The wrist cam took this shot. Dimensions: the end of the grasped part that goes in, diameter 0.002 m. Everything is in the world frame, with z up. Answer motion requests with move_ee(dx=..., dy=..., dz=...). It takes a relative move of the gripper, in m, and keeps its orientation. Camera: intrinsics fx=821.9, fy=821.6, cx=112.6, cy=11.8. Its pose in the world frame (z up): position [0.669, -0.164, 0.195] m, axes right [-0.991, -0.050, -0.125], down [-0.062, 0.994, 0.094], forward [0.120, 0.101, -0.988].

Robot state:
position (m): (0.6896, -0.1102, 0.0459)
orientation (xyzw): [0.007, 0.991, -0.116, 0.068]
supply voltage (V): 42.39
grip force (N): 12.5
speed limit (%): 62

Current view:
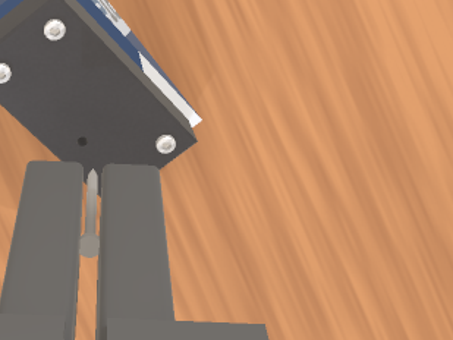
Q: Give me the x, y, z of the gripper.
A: (0.6896, -0.1102, 0.0459)

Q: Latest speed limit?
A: 62%

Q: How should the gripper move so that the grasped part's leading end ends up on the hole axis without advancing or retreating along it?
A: move_ee(dx=0.0005, dy=0.0032, dz=-0.0010)

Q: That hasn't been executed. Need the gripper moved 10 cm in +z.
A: move_ee(dx=0.0000, dy=0.0000, dz=0.1000)
